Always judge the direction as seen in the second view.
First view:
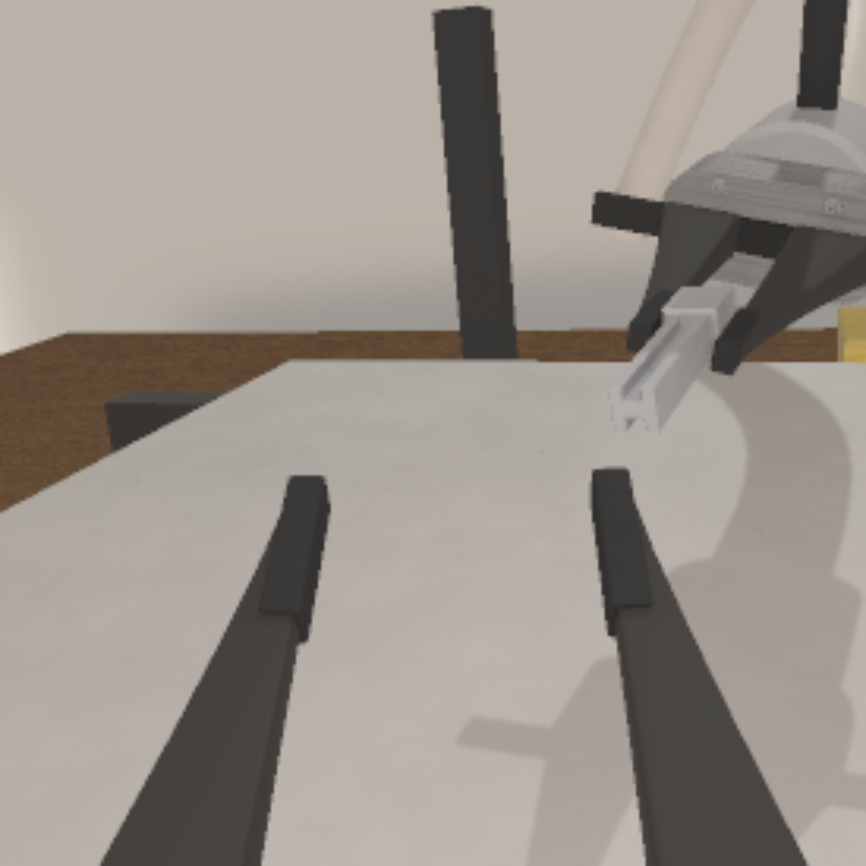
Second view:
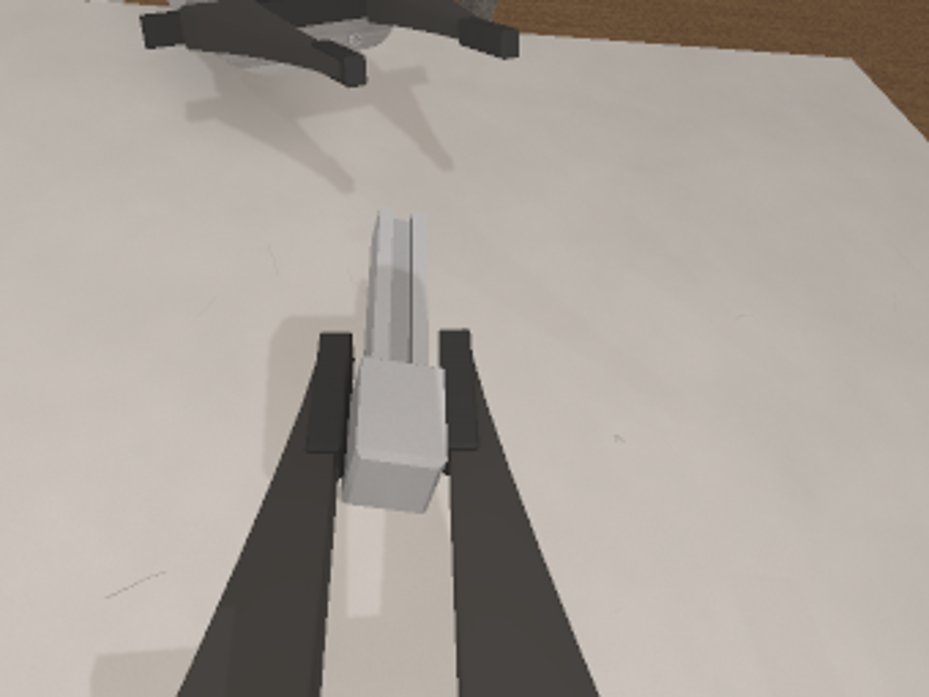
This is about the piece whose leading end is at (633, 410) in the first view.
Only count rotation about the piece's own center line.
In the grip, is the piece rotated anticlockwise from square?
No

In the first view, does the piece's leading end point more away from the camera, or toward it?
Toward

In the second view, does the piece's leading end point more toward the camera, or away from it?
Away
